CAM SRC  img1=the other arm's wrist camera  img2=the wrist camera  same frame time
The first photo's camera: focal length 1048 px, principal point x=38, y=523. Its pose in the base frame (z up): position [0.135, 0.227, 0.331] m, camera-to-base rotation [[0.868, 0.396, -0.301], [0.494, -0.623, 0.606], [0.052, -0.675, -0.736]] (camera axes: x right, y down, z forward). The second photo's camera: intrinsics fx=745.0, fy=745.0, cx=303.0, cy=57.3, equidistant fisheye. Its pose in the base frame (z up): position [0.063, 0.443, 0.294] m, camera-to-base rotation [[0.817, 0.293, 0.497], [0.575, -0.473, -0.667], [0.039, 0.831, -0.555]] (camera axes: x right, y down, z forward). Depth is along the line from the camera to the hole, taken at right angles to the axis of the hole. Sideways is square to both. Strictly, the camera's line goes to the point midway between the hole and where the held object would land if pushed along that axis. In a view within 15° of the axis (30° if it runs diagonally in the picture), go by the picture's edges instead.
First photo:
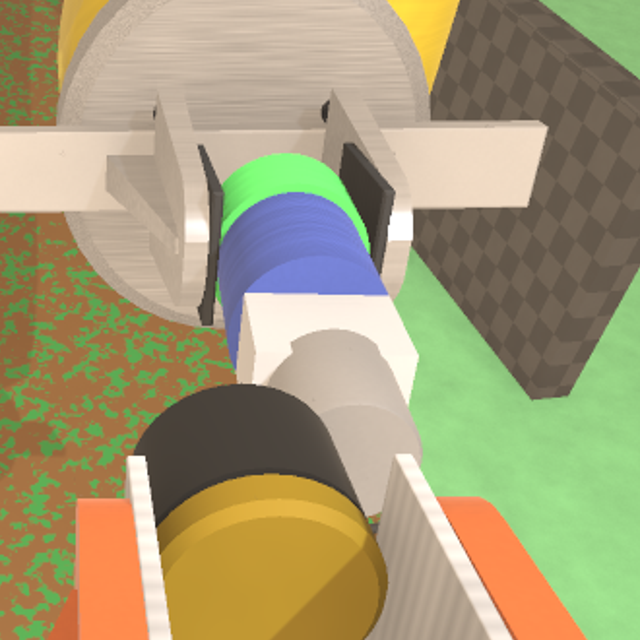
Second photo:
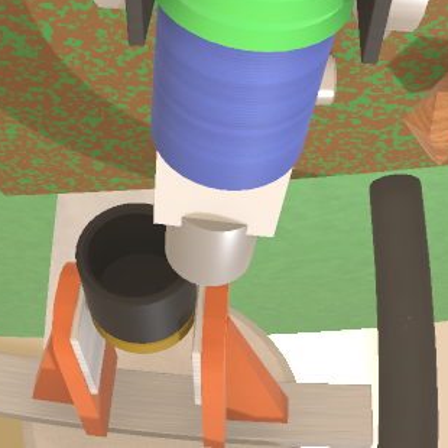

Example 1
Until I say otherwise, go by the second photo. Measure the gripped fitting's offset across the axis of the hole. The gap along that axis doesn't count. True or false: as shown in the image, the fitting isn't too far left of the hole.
True
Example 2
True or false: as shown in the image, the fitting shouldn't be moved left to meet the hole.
False
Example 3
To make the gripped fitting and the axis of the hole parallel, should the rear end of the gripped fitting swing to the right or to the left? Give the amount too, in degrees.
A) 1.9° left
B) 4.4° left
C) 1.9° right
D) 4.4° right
B
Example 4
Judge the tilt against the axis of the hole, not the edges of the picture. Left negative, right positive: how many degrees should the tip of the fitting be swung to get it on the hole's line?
4.4°
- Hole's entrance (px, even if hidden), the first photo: x=230, y=473
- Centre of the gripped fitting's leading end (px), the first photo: x=349, y=464
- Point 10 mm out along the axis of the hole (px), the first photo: x=219, y=430
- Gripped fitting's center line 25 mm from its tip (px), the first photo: x=320, y=368
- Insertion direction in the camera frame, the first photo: [-0.01, 0.57, -0.82]
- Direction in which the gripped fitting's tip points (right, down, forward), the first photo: [-0.08, 0.57, -0.82]
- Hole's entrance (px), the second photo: x=135, y=251
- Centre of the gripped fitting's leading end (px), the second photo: x=208, y=250
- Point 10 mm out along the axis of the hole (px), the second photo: x=131, y=222
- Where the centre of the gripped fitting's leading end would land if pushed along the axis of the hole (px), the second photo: x=208, y=256
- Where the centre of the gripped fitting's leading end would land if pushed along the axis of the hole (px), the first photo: x=354, y=475
